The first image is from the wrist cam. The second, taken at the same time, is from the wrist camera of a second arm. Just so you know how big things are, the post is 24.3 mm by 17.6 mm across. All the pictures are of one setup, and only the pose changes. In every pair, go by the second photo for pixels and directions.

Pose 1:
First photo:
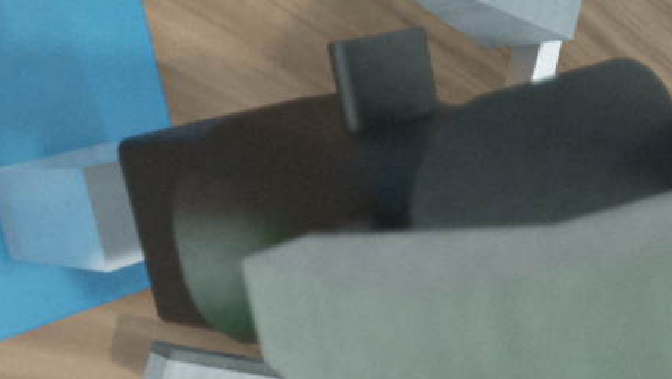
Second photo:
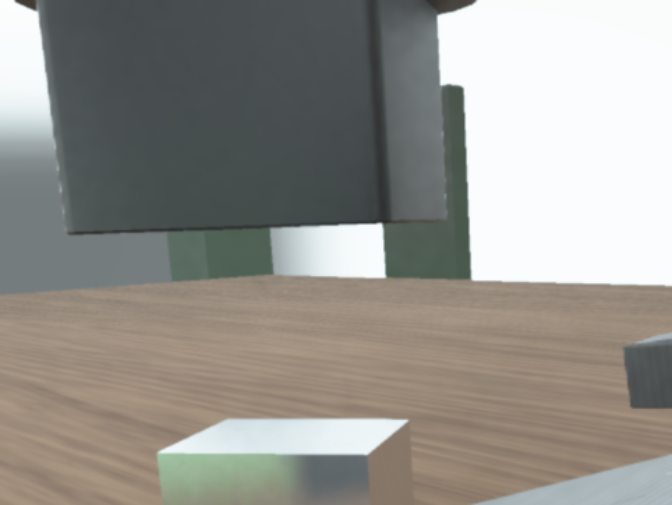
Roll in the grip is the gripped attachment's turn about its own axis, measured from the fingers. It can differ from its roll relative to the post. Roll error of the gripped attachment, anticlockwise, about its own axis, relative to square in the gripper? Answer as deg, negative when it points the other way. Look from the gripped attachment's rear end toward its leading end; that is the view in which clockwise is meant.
0
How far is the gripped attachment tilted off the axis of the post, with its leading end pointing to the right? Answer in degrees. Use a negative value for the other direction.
0
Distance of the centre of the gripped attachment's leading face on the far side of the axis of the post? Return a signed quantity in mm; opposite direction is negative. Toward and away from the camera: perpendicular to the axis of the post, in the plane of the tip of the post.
0.0

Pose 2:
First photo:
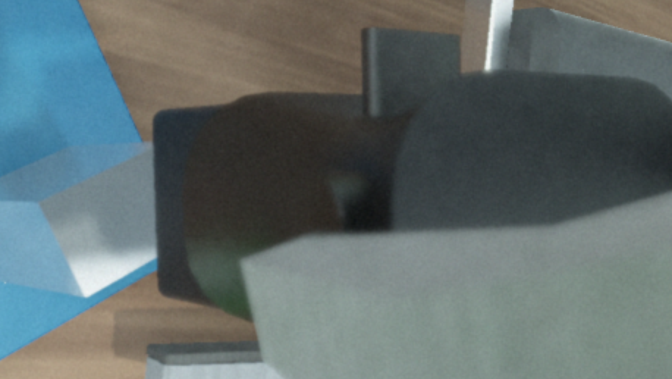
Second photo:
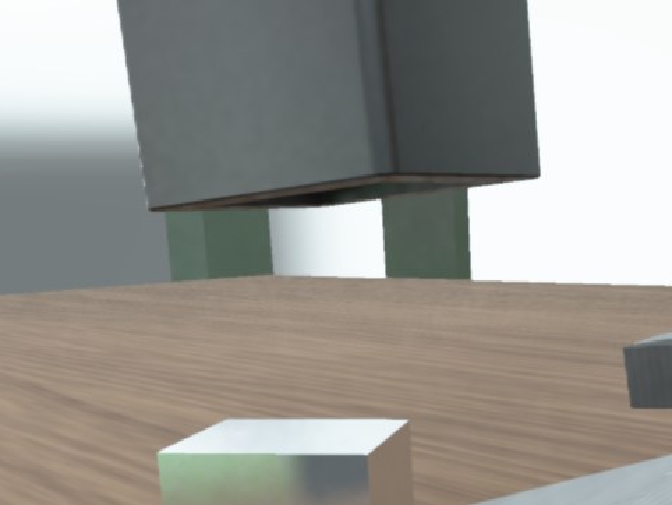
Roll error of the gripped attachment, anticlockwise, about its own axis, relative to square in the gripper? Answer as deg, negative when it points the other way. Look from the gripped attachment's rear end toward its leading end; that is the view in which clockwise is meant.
-12
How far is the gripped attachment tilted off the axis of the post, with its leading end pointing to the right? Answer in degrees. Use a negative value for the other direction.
3
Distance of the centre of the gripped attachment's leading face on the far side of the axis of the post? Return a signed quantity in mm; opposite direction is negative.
-3.9

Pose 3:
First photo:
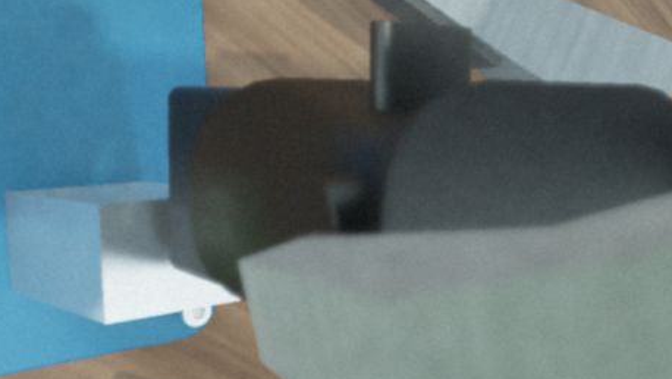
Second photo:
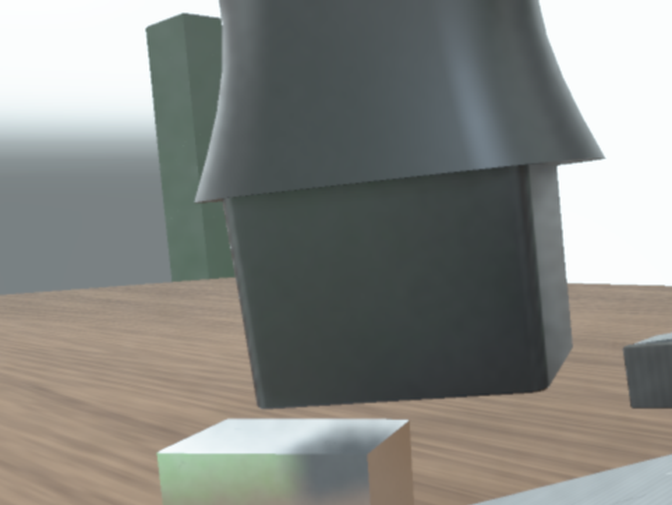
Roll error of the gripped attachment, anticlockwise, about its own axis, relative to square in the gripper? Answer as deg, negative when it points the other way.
-11
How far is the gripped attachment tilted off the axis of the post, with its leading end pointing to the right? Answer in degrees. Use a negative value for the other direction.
4
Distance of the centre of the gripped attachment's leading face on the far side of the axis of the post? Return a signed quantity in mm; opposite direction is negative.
6.5

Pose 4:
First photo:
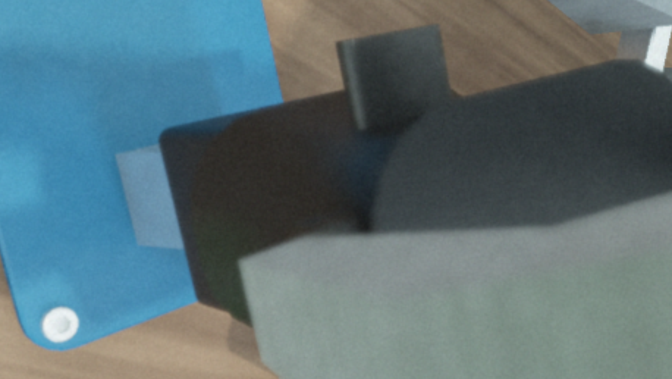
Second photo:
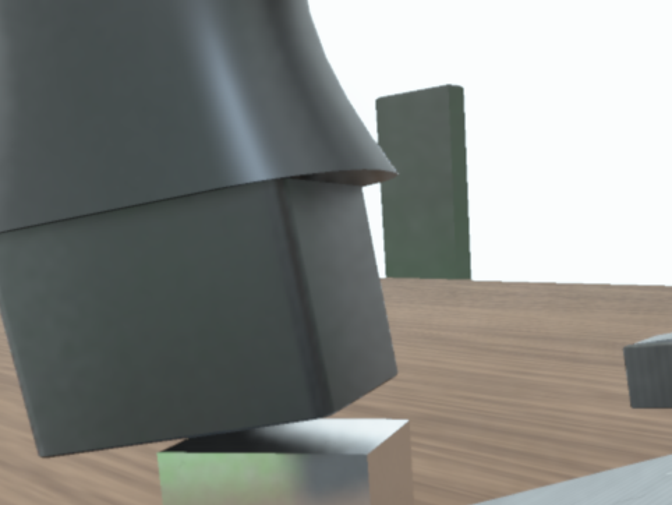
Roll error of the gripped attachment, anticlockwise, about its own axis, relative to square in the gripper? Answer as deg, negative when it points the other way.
0
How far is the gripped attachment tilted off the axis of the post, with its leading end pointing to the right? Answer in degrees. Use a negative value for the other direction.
7
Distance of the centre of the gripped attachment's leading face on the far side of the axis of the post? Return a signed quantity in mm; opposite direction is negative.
3.5
